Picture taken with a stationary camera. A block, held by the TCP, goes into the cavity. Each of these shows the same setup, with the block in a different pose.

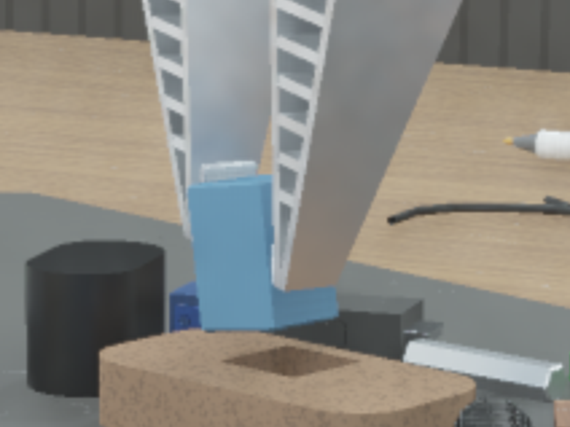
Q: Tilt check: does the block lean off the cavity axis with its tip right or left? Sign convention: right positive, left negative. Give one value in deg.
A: 6
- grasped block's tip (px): (270, 325)
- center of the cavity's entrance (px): (290, 361)

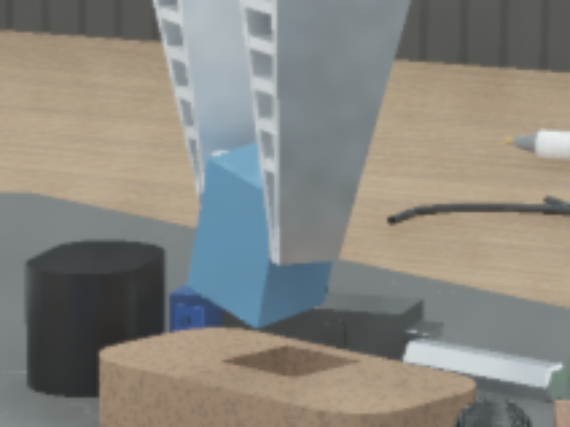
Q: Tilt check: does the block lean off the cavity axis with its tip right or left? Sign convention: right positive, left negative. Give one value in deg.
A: -9
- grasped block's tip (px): (255, 297)
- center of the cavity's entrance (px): (290, 361)

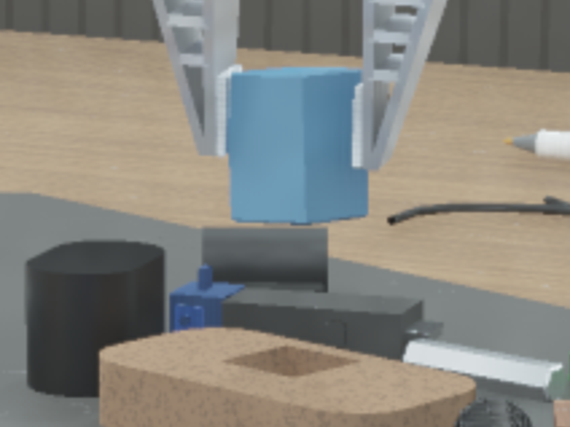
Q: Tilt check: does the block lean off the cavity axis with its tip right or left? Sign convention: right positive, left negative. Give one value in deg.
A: 2
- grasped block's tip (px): (300, 219)
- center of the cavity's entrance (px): (290, 361)

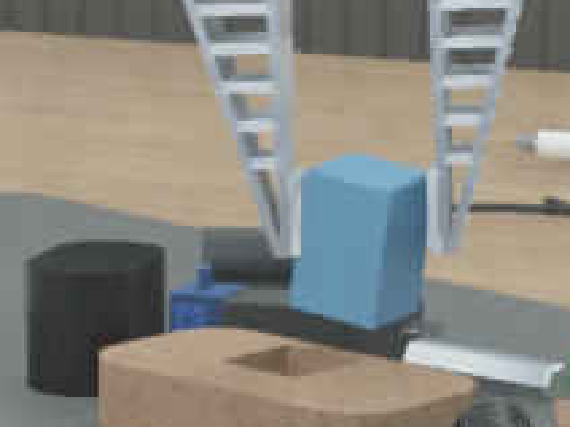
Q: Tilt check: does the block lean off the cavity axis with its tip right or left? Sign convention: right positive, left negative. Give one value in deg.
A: -6
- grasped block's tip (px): (354, 310)
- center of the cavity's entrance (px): (290, 361)

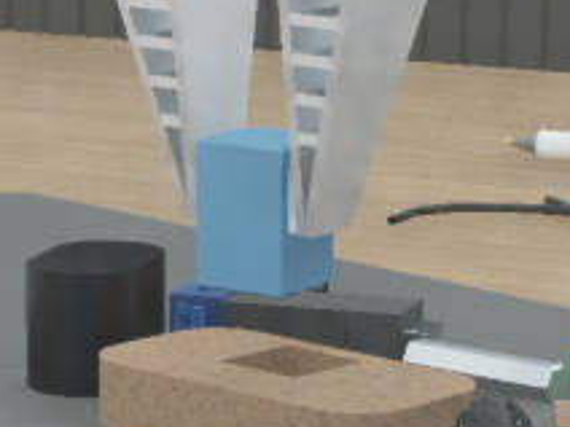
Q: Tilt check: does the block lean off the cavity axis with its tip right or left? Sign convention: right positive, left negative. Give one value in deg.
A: 0
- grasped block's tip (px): (265, 285)
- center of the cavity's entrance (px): (290, 361)

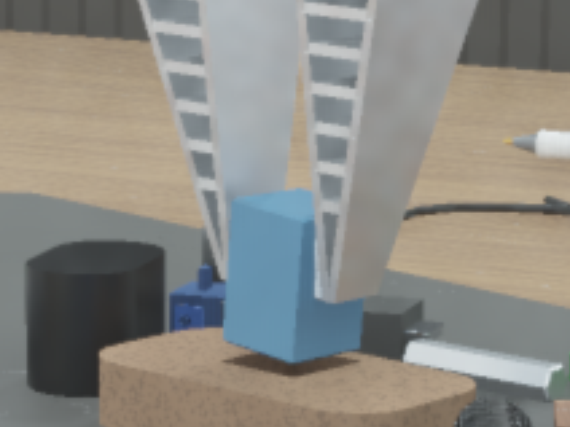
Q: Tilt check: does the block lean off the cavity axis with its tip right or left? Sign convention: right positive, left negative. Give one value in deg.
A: -3
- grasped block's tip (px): (291, 346)
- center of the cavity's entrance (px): (290, 361)

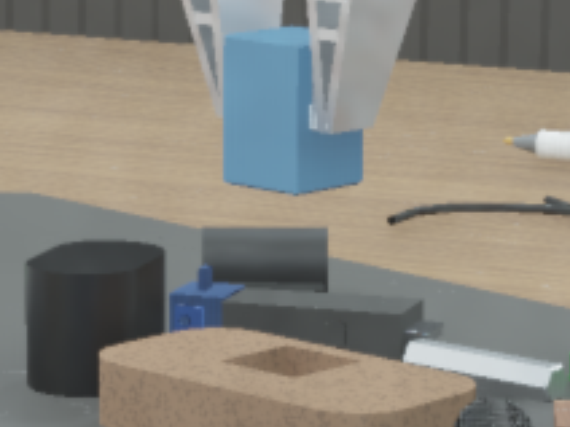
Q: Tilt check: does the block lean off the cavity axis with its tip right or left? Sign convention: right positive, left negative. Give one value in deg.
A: 0
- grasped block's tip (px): (292, 184)
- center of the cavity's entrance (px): (290, 361)

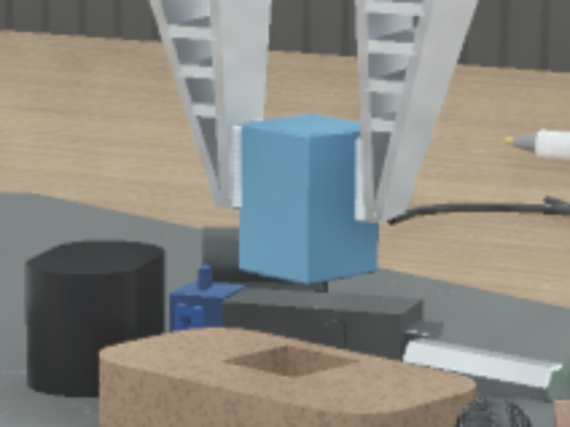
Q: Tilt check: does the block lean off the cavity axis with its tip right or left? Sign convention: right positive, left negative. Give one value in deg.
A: 0
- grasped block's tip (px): (308, 272)
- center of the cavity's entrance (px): (290, 361)
